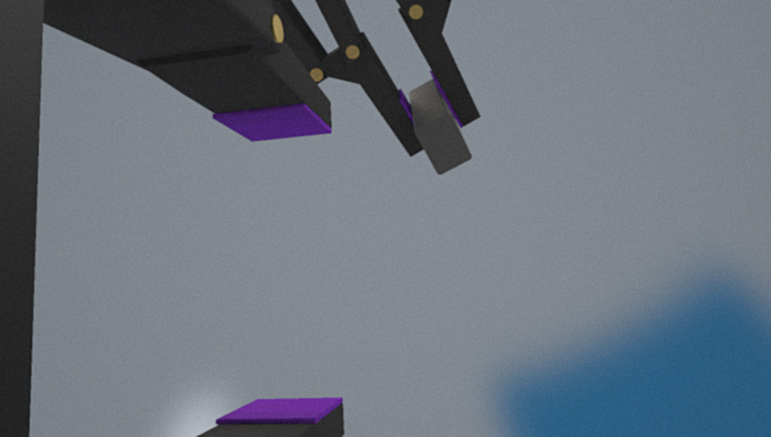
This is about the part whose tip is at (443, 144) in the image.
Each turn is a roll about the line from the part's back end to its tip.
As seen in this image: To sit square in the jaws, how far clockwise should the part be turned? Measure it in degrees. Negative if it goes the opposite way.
-2

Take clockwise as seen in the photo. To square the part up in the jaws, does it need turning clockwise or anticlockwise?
Anticlockwise
